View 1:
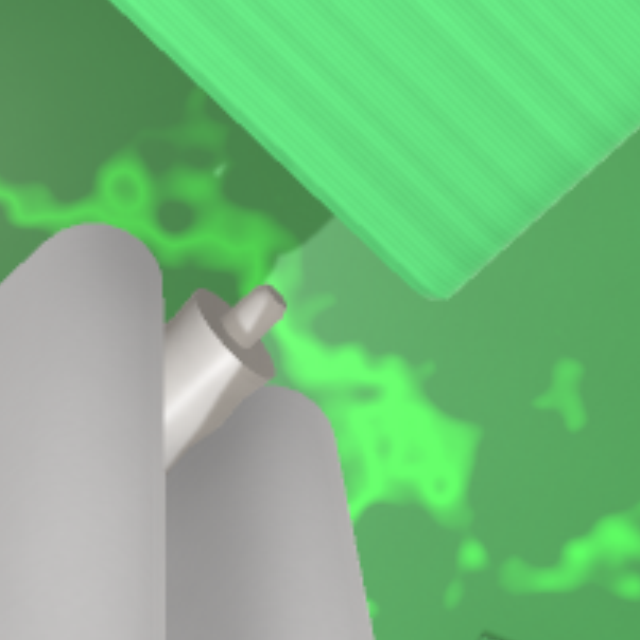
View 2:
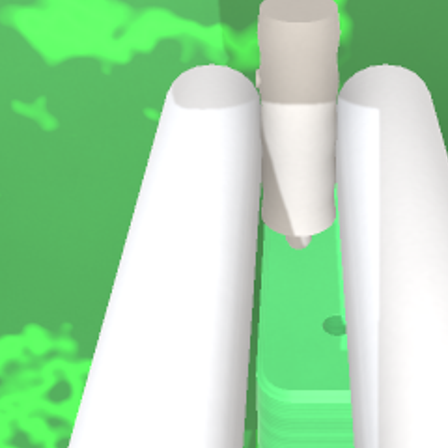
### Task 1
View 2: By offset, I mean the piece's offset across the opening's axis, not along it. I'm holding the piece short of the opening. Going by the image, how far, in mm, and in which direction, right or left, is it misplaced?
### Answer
5.4 mm, left

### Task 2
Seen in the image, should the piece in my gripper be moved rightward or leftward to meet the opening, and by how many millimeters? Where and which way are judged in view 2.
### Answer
Rightward, 5.4 mm

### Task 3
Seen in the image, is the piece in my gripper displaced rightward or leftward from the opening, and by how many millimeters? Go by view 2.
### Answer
Leftward, 5.4 mm

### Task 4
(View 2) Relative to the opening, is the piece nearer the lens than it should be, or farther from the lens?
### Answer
Farther

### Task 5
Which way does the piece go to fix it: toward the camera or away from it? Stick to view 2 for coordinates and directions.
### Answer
Toward the camera, 2.8 mm.
